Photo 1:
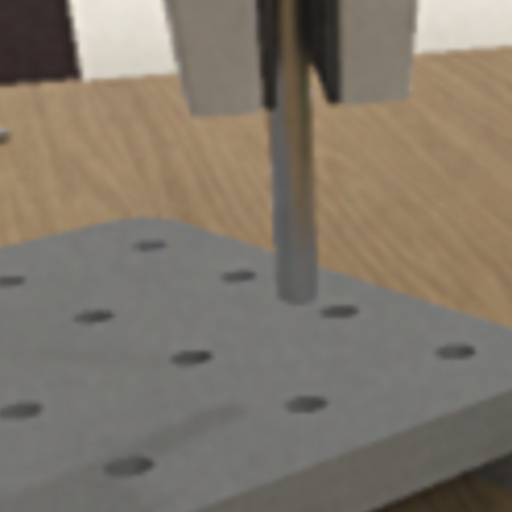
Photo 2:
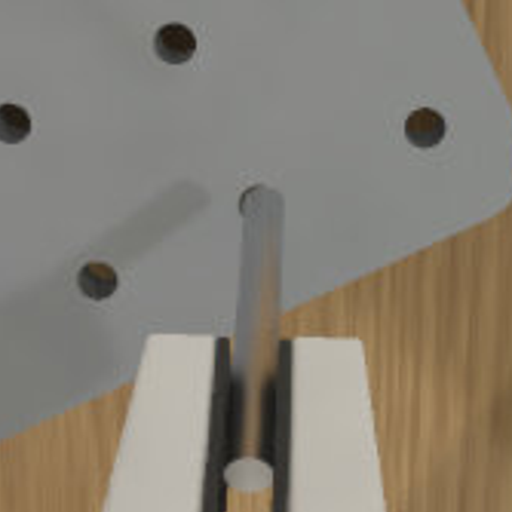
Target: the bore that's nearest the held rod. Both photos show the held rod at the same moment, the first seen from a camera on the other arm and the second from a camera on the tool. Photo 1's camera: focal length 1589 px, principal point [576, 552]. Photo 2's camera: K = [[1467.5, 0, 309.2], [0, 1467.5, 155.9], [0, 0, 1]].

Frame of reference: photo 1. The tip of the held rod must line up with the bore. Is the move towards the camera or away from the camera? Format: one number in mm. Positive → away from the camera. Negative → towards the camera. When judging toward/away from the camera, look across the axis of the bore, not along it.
-4
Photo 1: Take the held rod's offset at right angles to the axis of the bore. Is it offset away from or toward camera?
Away
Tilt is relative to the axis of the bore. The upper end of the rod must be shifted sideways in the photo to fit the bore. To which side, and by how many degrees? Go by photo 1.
Left, 3°
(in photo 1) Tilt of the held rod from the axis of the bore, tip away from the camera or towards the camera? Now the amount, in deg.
away, 21°
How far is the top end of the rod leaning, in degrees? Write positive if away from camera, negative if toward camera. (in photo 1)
-21°
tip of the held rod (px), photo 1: [297, 291]
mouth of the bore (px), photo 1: [305, 404]
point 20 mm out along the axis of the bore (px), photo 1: [287, 236]
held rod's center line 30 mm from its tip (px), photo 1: [287, 58]
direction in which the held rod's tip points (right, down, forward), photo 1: [-0.10, 0.67, 0.74]
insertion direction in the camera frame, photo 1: [0.02, 0.89, 0.46]
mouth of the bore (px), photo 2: [258, 205]
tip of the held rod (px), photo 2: [264, 202]
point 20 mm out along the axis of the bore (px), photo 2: [253, 257]
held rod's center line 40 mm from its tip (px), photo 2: [250, 458]
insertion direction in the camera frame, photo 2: [0.00, -0.27, 0.96]
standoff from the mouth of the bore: 12 mm
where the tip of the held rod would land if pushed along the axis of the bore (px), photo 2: [267, 174]
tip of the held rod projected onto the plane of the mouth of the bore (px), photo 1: [307, 390]
